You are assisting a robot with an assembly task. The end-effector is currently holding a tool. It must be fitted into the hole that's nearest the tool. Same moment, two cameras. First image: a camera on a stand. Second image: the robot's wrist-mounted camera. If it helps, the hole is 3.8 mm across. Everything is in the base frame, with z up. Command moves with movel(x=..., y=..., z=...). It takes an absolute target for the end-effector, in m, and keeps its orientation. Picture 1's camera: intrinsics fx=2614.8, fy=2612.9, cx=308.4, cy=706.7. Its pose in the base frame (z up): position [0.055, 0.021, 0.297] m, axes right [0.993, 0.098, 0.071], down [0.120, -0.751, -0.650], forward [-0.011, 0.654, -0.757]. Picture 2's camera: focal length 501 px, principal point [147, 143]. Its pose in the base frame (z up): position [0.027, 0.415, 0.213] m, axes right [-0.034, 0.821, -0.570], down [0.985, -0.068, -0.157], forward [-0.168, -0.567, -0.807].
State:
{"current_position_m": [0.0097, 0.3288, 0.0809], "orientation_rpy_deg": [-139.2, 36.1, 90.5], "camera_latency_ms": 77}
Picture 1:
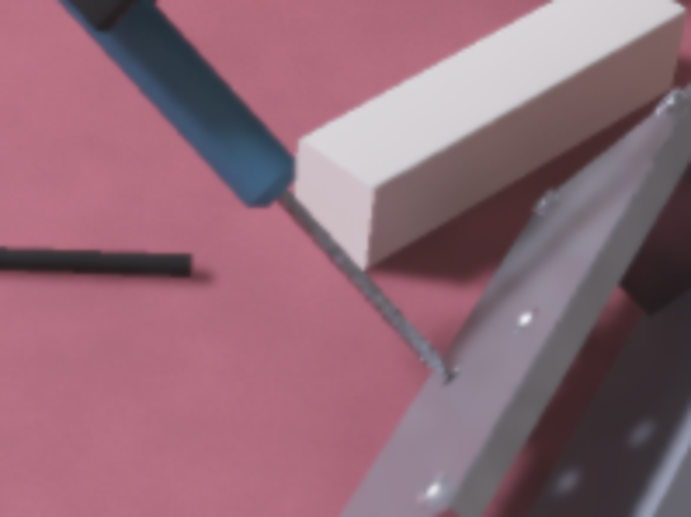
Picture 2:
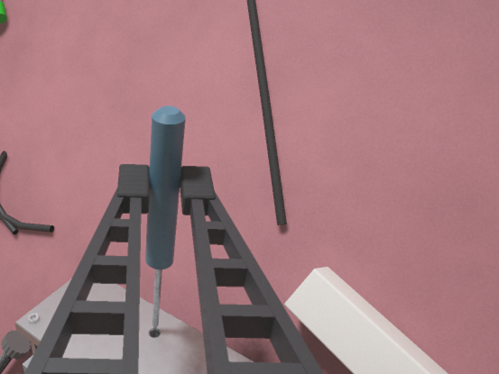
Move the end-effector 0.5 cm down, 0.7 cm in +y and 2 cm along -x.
movel(x=-0.0103, y=0.3358, z=0.0759)
